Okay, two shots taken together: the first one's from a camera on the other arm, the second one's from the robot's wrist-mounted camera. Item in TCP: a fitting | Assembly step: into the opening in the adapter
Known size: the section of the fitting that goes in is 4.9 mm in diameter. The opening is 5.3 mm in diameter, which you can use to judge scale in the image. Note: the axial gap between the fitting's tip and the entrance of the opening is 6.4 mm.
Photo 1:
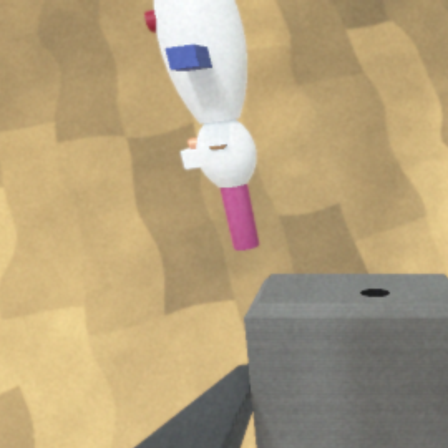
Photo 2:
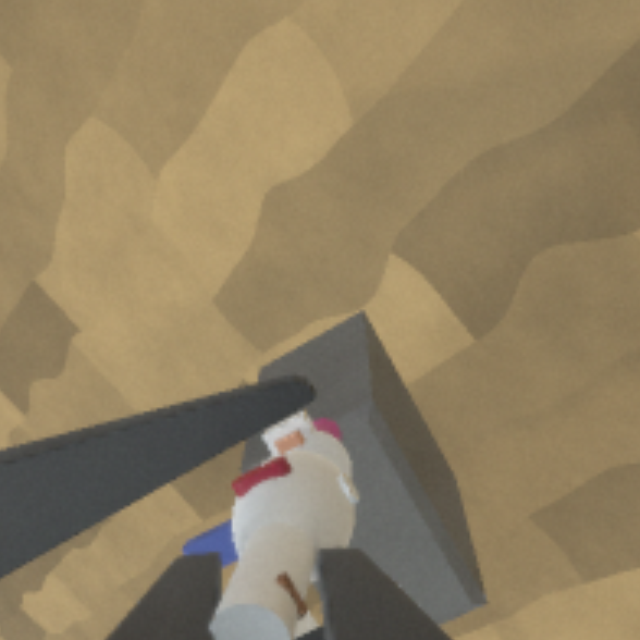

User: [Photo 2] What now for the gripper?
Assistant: Swing the fitting's rear end 5° to the right and 5° further from the camera, pivoting on its tip. Move the fitting 4 mm to the right and 24 mm further from the camera. Then push it straight in.
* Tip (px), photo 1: (246, 246)
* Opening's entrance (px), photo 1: (375, 292)
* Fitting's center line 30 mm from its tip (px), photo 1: (206, 59)
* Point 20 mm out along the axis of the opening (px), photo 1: (376, 172)
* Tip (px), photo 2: (323, 435)
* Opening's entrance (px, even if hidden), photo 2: (357, 570)
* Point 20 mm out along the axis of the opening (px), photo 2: (360, 638)
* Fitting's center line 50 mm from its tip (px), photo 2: (271, 578)
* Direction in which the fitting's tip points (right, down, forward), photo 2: [0.13, -0.40, 0.91]
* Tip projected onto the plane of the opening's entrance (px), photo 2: (324, 419)
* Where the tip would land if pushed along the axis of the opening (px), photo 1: (249, 281)
